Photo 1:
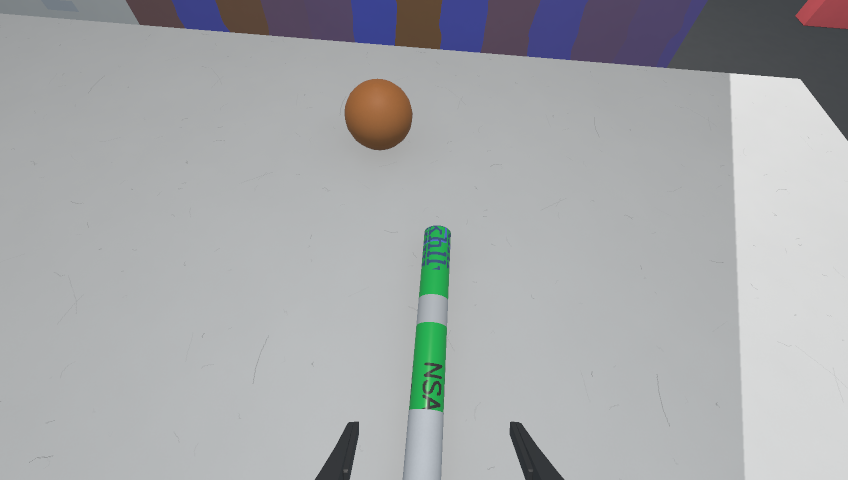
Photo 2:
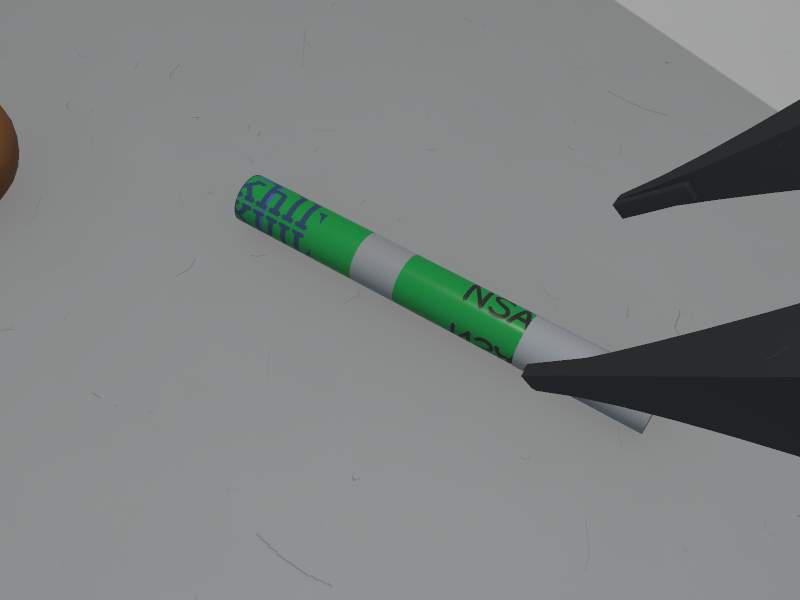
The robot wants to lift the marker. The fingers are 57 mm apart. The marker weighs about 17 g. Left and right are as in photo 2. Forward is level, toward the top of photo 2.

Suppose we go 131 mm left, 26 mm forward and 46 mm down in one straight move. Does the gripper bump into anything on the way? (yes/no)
yes
